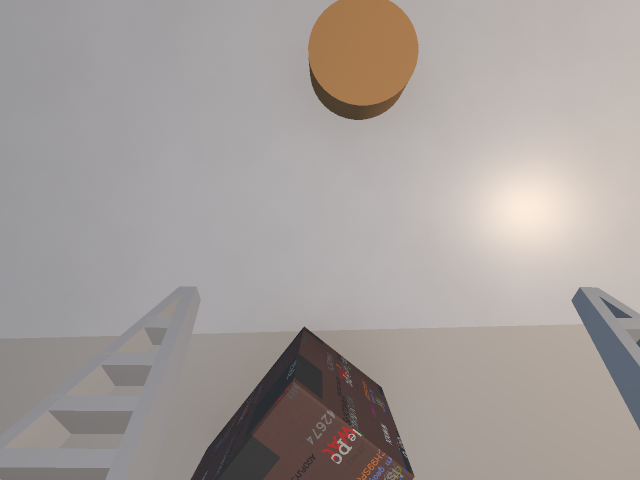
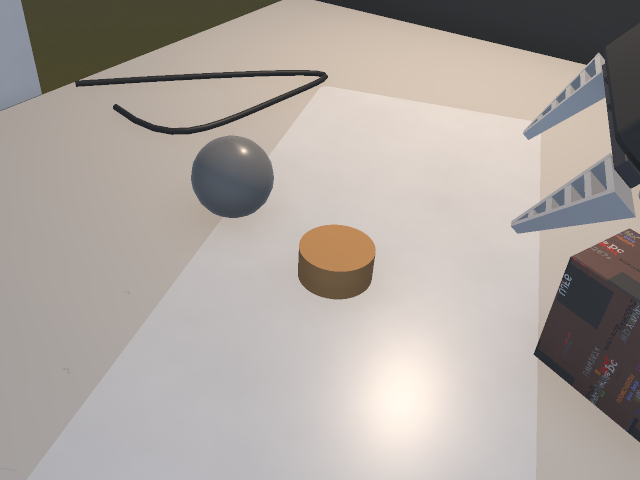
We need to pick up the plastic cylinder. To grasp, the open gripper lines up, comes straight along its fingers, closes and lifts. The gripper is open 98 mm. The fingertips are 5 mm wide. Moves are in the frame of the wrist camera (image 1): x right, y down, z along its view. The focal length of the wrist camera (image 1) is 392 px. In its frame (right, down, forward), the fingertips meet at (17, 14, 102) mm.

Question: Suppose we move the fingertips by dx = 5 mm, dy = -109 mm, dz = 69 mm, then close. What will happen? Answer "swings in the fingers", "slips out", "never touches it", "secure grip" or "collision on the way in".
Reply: never touches it
